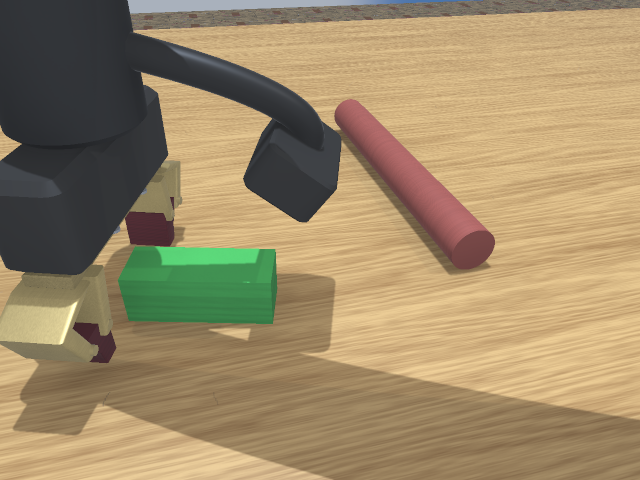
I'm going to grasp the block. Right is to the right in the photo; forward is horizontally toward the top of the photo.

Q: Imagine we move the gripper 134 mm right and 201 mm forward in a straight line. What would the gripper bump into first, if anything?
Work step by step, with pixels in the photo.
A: Path of the gripper's tip: (124, 289) to (356, 135)
Height above the table: 7 mm to 7 mm
After 27 mm, a finger hits the block at (126, 311).
Answer: The block
